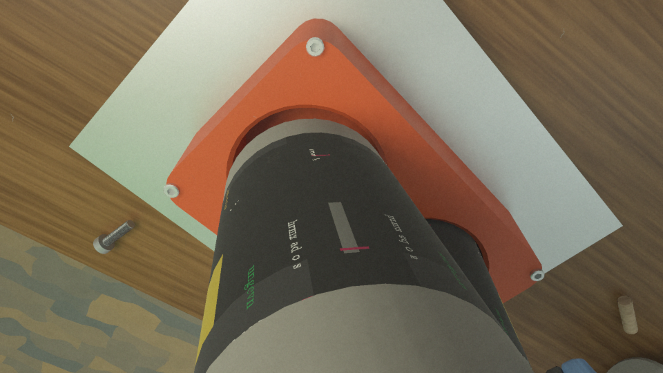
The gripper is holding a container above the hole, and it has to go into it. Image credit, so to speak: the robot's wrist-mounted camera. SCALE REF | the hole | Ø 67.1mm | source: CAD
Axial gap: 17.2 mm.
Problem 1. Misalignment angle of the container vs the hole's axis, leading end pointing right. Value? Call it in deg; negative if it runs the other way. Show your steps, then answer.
Leading end at (308, 196)
50 mm back along its center line: (324, 266)
If it were straight, that would be at (301, 282)
The difference has a component of 21.7 px right
At about 3.29 px/mm, that's 21.7 / 3.29 = 6.6 mm
Its rear end leans asin(6.6 / 50) = 8° that way, so its leading end points left
Final answer: -8
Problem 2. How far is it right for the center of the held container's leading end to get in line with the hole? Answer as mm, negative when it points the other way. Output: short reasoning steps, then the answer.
Leading end at (308, 196), hole at (307, 181)
Gap along the axis ≈ 17.2 mm
Pushed straight in, it lands at (310, 175)
Its miss has a component of 1.8 px right
Scale that way ≈ 2.3 px/mm
Offset = 1.8 / 2.3 = 0.8 mm
Final answer: -0.8
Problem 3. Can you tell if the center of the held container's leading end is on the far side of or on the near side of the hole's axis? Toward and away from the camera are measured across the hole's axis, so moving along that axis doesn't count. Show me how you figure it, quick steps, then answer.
Leading end at (308, 196), hole at (307, 181)
Gap along the axis ≈ 17.2 mm
Pushed straight in, it lands at (310, 175)
Its miss has a component of 6.3 px to the near side
Scale that way ≈ 1.99 px/mm
Offset = 6.3 / 1.99 = 3.2 mm
Final answer: Near side
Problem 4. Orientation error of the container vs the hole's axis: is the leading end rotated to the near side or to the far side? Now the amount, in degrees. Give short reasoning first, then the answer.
Leading end at (308, 196)
50 mm back along its center line: (324, 266)
If it were straight, that would be at (301, 282)
The difference has a component of 16.0 px to the near side
At about 2.52 px/mm, that's 16.0 / 2.52 = 6.3 mm
Its rear end leans asin(6.3 / 50) = 7° that way, so its leading end points to the far side
Final answer: 7° to the far side
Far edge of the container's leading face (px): (303, 261)
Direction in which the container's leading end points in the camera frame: [-0.14, -0.39, 0.91]
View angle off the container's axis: 26°
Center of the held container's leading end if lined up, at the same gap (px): (305, 202)
